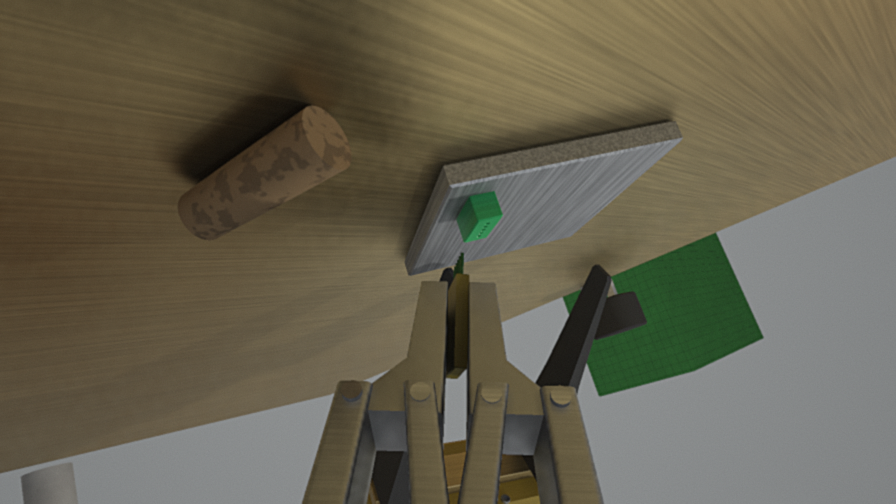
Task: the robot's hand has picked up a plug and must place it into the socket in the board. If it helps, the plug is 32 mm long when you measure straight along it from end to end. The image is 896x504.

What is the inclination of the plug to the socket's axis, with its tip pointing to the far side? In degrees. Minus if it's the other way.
+11.7
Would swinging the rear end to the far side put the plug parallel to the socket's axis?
Yes
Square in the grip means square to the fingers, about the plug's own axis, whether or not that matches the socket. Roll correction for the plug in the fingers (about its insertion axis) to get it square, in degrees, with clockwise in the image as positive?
-10.3°
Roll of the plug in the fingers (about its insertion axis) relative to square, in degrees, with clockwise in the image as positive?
10.3°
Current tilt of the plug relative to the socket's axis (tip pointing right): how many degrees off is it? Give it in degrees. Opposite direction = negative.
+17.2
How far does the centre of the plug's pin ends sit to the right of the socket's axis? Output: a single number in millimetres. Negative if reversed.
-9.3
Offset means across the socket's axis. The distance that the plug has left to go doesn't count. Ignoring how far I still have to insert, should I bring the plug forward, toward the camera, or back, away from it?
I should bring it back.
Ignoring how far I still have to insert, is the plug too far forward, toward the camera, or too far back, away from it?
It's too far forward.
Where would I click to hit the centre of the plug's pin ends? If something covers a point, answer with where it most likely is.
[458, 260]
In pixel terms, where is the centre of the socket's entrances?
[482, 230]
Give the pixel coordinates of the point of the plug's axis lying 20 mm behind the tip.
[457, 327]
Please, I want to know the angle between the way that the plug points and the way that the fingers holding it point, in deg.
19.5
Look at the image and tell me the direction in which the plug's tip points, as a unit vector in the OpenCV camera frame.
[0.03, -0.91, 0.41]
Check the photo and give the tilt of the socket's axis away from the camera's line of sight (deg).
74.3
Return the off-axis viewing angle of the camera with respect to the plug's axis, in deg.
66.4
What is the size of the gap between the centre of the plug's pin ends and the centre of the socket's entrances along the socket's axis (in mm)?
6.9
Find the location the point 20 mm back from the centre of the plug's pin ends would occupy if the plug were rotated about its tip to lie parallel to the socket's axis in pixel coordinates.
[480, 327]
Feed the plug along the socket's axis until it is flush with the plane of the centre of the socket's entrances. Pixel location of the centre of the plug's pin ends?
[451, 238]
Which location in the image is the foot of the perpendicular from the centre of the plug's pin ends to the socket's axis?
[490, 251]
